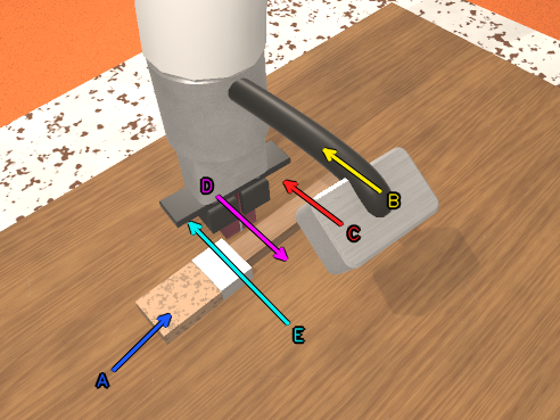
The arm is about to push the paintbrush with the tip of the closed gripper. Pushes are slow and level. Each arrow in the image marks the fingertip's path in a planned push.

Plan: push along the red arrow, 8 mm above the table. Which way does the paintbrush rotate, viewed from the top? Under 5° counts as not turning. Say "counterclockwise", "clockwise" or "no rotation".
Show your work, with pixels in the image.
The push goes from (340, 224) to (285, 182).
In the image, it goes mostly left.
The center of mass is at (249, 249).
The push's line passes above the center of mass.
Pushing left, above the center of mass, turns it counterclockwise.
Answer: counterclockwise
